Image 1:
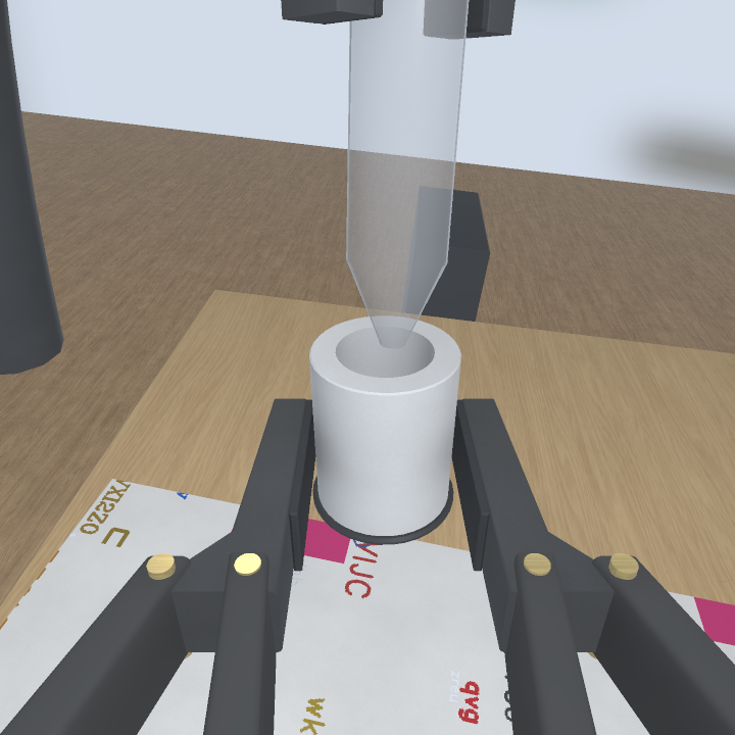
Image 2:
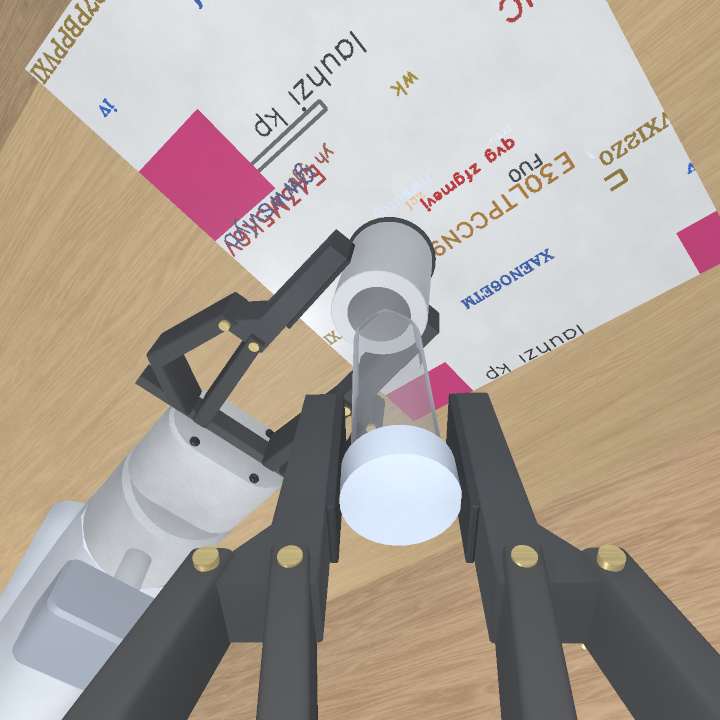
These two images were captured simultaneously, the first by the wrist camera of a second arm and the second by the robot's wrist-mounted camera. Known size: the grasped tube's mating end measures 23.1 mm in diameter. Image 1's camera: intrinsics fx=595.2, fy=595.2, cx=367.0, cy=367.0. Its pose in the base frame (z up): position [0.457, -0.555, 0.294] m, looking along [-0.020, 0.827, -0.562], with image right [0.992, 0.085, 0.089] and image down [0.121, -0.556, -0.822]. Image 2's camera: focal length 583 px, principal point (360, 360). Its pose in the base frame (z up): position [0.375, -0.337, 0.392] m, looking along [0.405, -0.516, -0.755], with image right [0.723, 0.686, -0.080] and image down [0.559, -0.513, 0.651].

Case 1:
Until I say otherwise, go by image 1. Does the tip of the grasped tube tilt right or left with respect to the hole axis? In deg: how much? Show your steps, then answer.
Tip at (392, 344)
50 mm back along its center line: (403, 120)
If it were straight, that would be at (397, 124)
The difference has a component of 6.2 px right
At about 4.95 px/mm, that's 6.2 / 4.95 = 1.3 mm
Its back end leans asin(1.3 / 50) = 1° that way, so its tip points left
Answer: left, 1°

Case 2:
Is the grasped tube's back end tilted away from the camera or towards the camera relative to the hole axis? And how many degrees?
away, 10°

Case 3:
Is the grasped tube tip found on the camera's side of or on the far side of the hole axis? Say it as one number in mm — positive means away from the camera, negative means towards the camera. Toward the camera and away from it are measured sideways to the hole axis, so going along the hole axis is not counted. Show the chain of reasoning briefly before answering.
Image 1: tip at (392, 344), hole at (385, 350)
Image 2: tip at (385, 316), hole at (378, 315)
Let g be the gap along the axis, d the offset away from image 1's camera, and s the offset to the right in image 1
s ≈ 1.8 mm
In image 1 it looks 1.4 mm out along the axis: 0.86 g + 0.52 d = 1.4
In image 2 it looks -0.1 mm out along the axis: 0.53 g - 0.71 d + 0.46 s = -0.1
Solving: g = 0.6 mm, d = 1.7 mm
Answer: 1.7
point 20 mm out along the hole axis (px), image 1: (386, 272)
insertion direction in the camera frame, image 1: [0.00, 0.84, 0.54]
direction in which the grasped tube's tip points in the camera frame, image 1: [-0.03, 0.92, 0.39]
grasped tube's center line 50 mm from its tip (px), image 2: (391, 389)
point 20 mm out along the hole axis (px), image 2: (372, 345)
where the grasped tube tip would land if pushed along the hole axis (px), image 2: (385, 315)
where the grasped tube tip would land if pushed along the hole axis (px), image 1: (392, 346)

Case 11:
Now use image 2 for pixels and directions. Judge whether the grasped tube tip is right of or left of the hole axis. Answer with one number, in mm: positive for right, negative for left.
2.4

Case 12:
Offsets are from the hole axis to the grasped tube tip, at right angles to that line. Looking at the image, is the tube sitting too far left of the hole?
No
